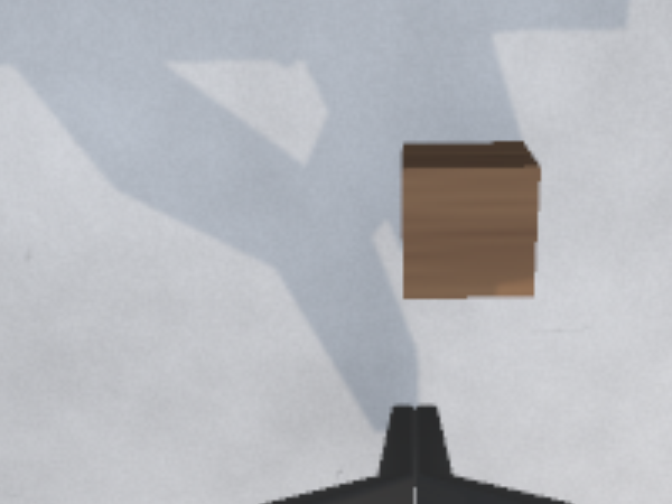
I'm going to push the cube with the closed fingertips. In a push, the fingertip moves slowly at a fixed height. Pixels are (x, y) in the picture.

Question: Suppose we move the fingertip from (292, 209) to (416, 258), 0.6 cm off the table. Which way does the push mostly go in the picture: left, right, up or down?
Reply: right

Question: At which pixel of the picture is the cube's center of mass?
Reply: (465, 217)

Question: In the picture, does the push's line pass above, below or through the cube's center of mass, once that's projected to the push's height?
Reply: Below it

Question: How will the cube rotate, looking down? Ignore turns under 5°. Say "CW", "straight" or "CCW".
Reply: CCW
